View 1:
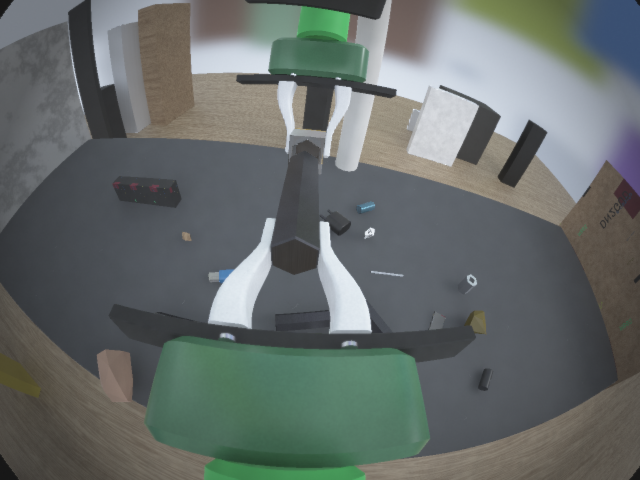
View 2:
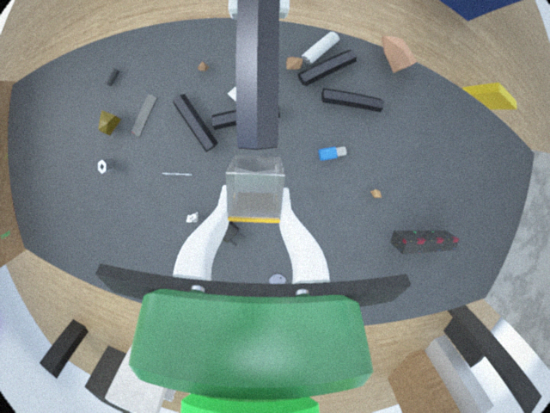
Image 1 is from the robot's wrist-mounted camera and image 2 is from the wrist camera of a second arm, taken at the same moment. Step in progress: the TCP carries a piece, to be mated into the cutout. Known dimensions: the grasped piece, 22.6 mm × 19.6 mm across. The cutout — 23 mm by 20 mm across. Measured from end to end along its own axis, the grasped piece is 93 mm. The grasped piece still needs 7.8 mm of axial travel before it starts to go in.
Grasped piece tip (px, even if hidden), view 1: (303, 164)
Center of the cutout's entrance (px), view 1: (305, 155)
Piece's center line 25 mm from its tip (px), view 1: (301, 180)
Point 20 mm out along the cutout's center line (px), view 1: (302, 164)
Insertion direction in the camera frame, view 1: [0.03, -0.60, 0.80]
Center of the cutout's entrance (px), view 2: (256, 163)
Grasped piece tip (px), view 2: (258, 146)
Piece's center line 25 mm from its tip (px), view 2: (257, 96)
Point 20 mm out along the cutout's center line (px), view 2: (258, 123)
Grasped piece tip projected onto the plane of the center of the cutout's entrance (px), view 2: (257, 160)
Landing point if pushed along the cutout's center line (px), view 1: (304, 161)
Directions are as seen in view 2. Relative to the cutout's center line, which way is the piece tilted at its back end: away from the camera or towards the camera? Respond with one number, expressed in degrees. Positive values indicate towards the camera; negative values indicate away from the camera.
-3
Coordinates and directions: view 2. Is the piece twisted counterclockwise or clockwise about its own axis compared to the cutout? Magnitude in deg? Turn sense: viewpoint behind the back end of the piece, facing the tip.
0°
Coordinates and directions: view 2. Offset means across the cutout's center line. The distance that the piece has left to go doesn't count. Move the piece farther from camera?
No
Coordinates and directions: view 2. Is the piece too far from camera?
Yes
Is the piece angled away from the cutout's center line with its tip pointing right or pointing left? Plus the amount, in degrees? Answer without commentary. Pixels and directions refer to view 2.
4° right
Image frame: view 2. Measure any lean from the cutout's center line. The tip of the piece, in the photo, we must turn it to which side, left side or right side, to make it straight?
left
